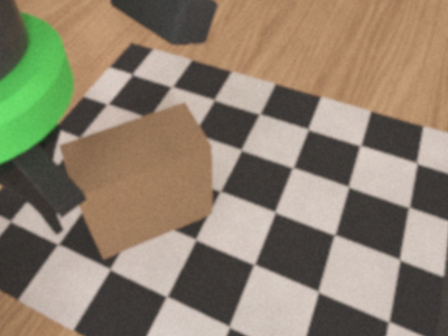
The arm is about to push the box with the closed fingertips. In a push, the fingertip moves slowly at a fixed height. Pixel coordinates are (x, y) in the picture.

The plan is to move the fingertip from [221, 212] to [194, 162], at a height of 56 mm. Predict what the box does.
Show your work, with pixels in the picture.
In the picture, it goes mostly up.
The center of mass is at [143, 182]. Projected to the push's height, it's at [140, 171].
The push's line passes right of the center of mass.
Pushing up, right of the center of mass, turns it counterclockwise.
Answer: It slides, and turns counterclockwise by about 20° (seen from above).
